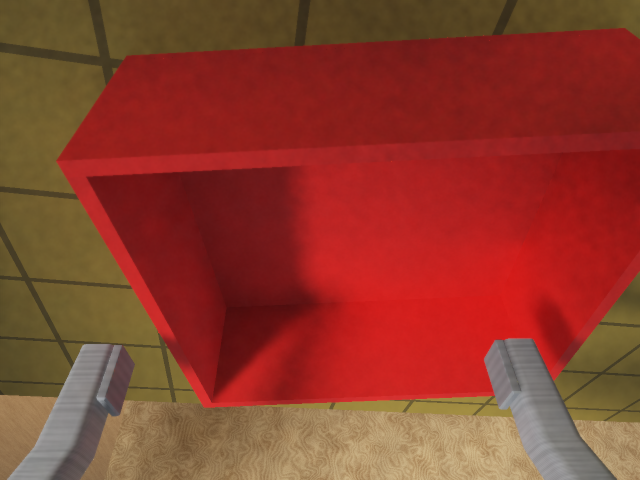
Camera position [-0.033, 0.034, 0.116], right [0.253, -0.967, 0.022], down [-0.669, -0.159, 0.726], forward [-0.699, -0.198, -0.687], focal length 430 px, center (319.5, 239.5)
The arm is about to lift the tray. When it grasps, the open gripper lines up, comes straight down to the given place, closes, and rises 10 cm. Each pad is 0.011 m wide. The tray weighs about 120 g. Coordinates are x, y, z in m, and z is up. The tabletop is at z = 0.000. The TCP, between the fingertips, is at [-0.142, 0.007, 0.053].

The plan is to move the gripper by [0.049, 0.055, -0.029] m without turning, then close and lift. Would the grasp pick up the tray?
No
